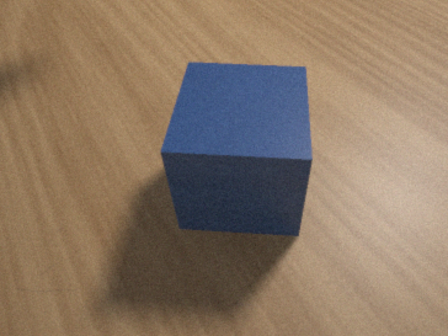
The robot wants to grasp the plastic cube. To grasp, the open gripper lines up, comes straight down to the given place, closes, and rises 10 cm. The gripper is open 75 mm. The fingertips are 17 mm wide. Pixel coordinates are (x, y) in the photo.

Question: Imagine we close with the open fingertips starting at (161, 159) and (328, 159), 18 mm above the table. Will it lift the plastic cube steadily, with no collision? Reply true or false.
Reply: true
